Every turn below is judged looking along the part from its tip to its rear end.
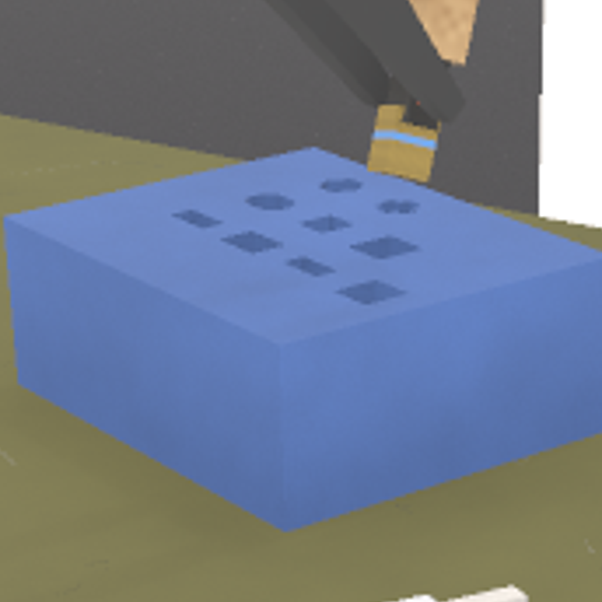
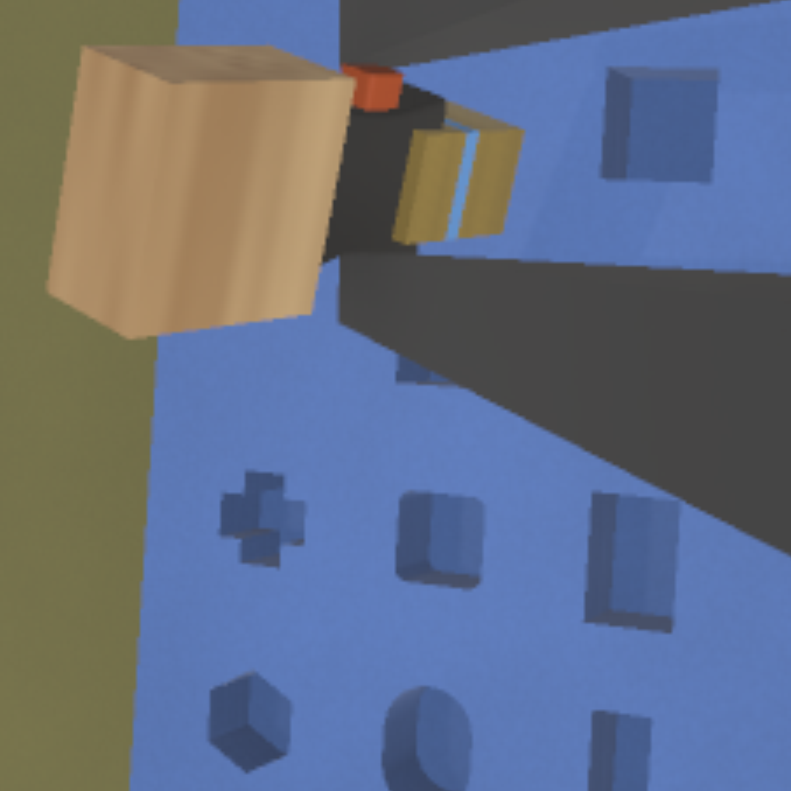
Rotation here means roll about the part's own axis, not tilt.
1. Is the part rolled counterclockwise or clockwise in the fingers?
Counterclockwise
